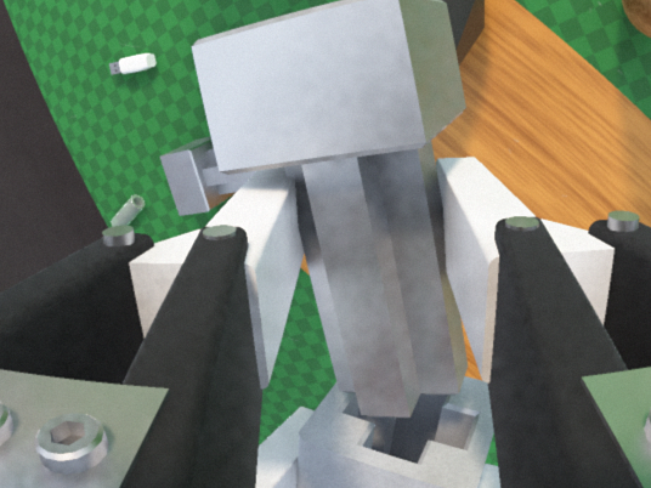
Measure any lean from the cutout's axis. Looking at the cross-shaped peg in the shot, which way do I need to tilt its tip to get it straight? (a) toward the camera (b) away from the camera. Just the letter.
b
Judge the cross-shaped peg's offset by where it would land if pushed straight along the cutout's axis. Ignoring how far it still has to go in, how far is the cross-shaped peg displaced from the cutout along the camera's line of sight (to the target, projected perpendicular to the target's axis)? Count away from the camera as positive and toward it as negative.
-1.6 mm
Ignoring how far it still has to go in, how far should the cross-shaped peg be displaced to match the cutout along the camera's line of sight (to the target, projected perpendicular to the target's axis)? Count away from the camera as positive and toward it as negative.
+1.6 mm
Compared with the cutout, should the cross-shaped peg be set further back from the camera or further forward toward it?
Further back
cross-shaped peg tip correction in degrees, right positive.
-18
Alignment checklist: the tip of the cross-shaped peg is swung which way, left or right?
right
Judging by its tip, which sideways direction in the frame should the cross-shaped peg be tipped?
Left
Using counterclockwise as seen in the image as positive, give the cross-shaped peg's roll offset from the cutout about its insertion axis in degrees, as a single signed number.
2
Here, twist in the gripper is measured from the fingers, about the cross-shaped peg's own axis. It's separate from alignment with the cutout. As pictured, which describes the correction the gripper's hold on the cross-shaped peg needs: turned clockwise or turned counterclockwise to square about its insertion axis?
It needs to be turned counterclockwise.
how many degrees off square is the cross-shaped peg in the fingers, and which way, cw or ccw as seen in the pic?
20° cw
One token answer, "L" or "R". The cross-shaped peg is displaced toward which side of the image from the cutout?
L
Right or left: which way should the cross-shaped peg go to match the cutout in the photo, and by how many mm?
Right, 2.6 mm
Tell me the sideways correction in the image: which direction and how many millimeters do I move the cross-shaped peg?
Right, 2.6 mm
